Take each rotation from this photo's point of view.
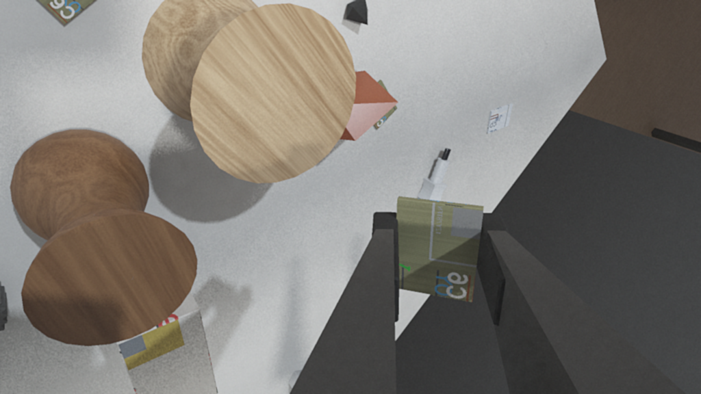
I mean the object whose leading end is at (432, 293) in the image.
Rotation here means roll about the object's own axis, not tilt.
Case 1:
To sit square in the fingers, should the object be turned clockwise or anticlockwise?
Anticlockwise
